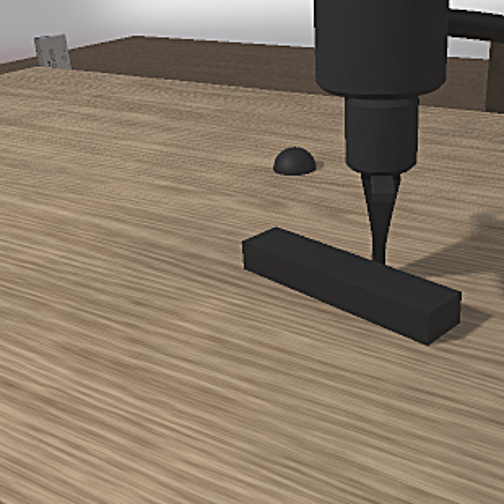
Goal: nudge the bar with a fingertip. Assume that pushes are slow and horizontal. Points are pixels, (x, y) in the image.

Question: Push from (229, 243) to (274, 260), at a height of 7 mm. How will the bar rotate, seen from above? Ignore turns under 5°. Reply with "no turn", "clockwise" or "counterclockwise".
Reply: no turn
